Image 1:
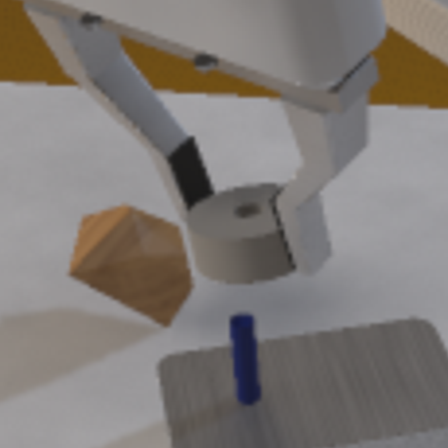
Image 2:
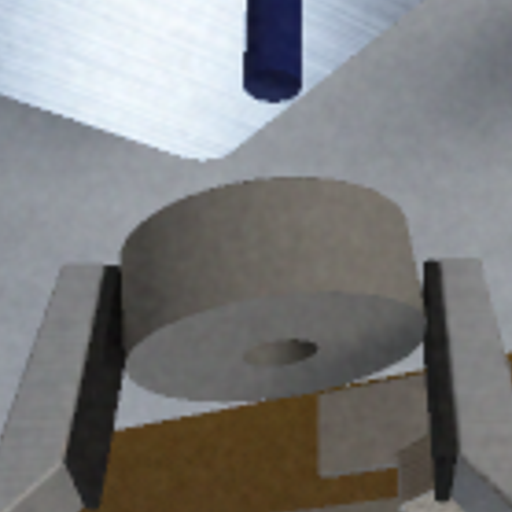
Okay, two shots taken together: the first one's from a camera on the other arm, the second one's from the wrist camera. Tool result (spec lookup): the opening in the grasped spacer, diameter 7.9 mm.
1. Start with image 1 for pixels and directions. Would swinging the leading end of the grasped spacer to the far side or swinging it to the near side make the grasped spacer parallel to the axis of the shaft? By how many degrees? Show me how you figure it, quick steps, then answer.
If it were straight, the grasped spacer would be seen about 58° from end-on
It's seen about 64° from end-on
Its rear end leans 64 - 58 = 6° to the far side, so its leading end points to the near side
=> 6 degrees to the far side
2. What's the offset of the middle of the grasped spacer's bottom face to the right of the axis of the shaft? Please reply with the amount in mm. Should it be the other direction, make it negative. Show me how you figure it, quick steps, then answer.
Leading end at (257, 254), shaft at (241, 320)
Gap along the axis ≈ 16.9 mm
Pushed straight on, it lands at (261, 309)
Its miss has a component of 20.7 px right
Scale that way ≈ 3.85 px/mm
Offset = 20.7 / 3.85 = 5.4 mm
=> +5.4
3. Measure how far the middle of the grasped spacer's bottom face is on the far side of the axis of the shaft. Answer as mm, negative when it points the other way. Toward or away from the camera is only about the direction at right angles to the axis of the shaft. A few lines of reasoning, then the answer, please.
Image 1: leading end at (257, 254), shaft at (241, 320)
Image 2: leading end at (266, 247), shaft at (272, 86)
Let g be the gap along the axis, d the offset away from image 1's camera, and s the offset to the right in image 1
s ≈ 5.4 mm
In image 1 it looks 16.3 mm out along the axis: 0.82 g + 0.57 d - 0.01 s = 16.3
In image 2 it looks -0.1 mm across the axis (right is positive): 0.77 d - 0.64 s = -0.1
Solving: g = 16.9 mm, d = 4.4 mm
=> +4.4
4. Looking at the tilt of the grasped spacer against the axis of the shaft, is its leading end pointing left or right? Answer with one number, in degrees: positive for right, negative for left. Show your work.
Leading end at (257, 254)
10 mm back along its center line: (250, 219)
If it were straight, that would be at (254, 220)
The difference has a component of 4.0 px left
At about 4.03 px/mm, that's 4.0 / 4.03 = 1.0 mm
Its rear end leans asin(1.0 / 10) = 6° that way, so its leading end points right
=> +6
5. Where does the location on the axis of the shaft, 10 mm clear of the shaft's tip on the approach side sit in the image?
(238, 288)
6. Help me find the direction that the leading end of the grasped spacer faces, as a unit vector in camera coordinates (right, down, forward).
[0.09, 0.83, 0.56]
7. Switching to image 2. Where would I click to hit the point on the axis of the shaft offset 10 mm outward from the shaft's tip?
(270, 162)
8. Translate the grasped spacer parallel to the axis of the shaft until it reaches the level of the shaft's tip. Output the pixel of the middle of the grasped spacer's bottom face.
(270, 119)
